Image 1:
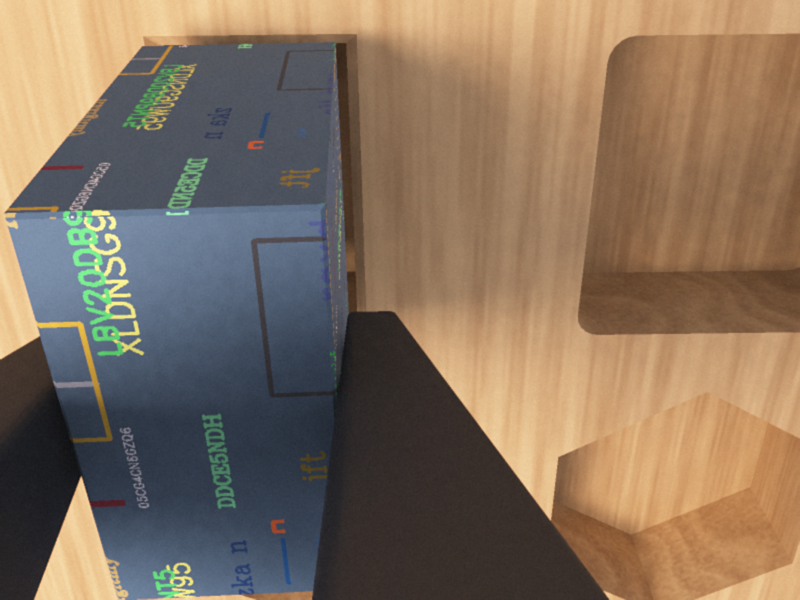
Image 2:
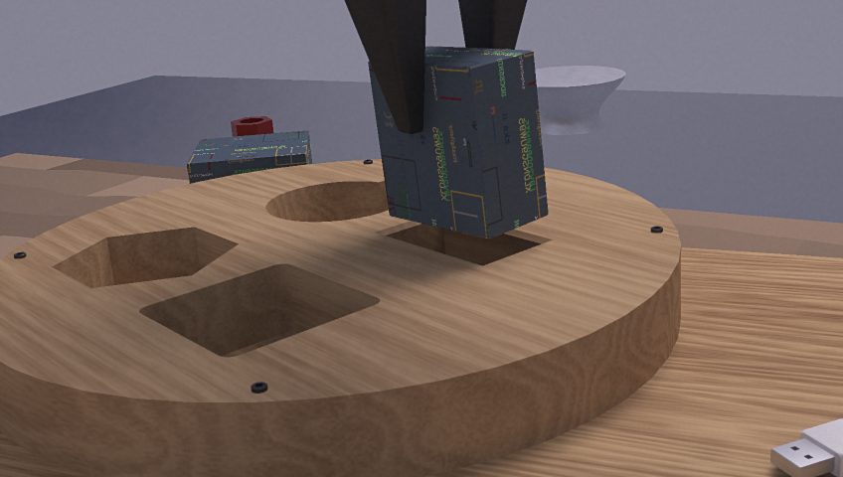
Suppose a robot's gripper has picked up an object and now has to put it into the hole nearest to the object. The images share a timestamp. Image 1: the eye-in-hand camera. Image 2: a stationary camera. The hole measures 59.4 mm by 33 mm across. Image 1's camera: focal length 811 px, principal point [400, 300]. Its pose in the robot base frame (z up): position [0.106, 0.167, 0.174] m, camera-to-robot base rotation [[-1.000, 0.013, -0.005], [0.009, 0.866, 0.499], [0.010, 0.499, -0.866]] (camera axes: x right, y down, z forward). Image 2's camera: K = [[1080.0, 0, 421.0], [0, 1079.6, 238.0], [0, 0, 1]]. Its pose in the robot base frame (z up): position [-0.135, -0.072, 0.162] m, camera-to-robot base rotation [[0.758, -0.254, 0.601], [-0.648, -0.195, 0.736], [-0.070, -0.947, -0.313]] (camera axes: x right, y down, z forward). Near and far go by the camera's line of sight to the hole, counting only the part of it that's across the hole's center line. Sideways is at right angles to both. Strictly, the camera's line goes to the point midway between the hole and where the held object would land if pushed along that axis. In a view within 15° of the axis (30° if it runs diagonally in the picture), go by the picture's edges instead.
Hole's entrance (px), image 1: [266, 204]
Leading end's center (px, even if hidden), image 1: [257, 204]
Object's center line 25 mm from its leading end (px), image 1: [241, 273]
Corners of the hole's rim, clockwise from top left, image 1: [156, 47], [345, 45], [357, 333], [201, 335]
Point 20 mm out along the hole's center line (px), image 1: [251, 250]
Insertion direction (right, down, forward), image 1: [-0.01, -0.50, 0.87]
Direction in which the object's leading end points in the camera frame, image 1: [-0.05, -0.53, 0.85]
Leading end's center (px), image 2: [466, 215]
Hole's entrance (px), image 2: [461, 235]
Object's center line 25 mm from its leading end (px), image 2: [459, 153]
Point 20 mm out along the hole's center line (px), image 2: [458, 186]
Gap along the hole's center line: 8.9 mm
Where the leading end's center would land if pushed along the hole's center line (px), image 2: [467, 237]
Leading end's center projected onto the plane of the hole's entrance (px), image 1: [264, 185]
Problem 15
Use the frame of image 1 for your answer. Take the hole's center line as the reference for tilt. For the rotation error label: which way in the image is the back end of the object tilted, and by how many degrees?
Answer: Right, 3°
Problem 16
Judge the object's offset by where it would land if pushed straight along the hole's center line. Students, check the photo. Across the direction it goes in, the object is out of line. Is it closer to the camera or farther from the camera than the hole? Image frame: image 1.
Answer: Closer
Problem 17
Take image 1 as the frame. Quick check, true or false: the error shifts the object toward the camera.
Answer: True
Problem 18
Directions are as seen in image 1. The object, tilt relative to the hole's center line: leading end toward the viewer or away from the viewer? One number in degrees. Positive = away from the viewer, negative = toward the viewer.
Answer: -1
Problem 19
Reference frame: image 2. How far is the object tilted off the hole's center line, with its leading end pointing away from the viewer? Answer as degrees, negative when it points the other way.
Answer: 0
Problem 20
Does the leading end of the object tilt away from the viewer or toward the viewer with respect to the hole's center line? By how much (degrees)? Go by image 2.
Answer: 0 deg
